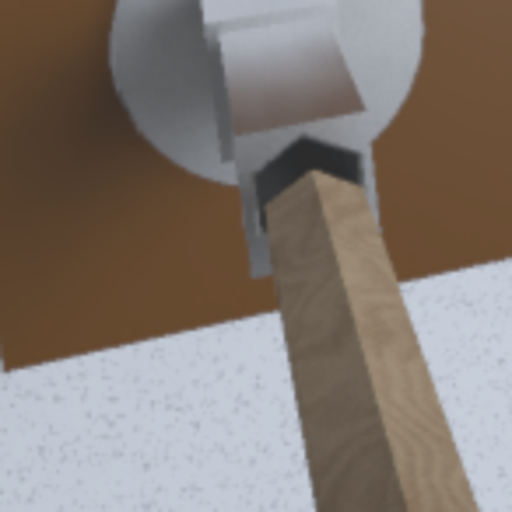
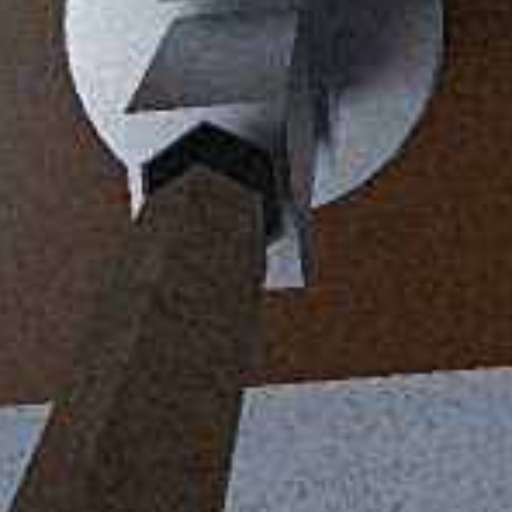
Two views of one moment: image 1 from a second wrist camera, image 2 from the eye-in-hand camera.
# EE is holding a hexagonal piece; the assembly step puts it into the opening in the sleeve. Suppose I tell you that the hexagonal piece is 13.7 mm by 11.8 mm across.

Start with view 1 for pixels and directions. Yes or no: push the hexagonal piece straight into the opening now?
Yes. It's lined up and straight, so push it straight in.
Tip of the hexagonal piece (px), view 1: (317, 223)
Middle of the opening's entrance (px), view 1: (309, 194)
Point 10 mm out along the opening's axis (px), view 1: (318, 225)
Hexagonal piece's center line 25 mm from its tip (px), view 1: (343, 323)
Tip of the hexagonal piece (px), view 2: (204, 234)
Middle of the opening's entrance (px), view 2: (212, 199)
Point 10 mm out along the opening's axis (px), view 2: (203, 232)
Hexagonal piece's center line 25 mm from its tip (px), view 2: (176, 329)
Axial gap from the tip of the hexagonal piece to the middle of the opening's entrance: 1.0 cm
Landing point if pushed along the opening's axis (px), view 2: (213, 202)
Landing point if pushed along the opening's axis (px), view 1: (308, 192)
